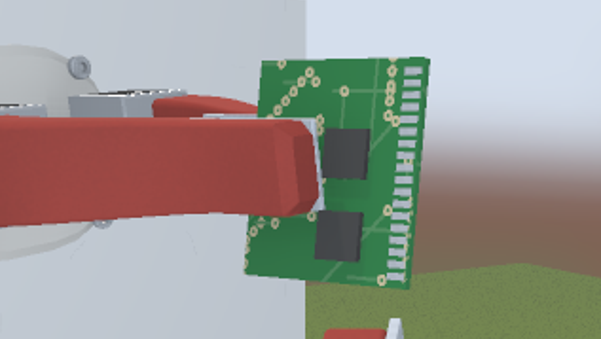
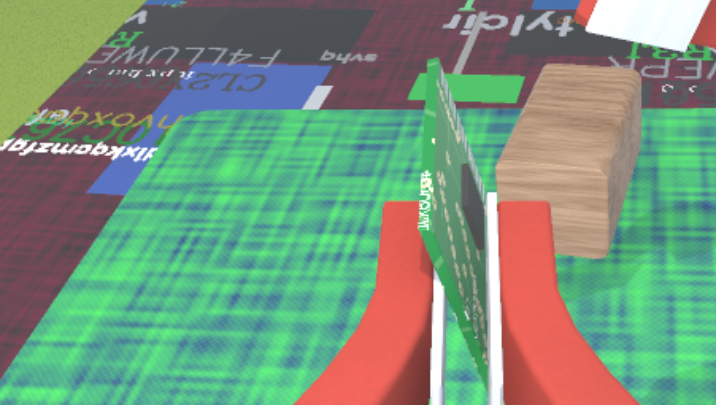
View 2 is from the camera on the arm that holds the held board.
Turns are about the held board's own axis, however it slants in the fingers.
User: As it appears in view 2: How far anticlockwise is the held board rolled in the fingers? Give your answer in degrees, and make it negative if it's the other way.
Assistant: 16
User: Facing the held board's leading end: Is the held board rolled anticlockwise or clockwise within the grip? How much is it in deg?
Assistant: 16 degrees clockwise
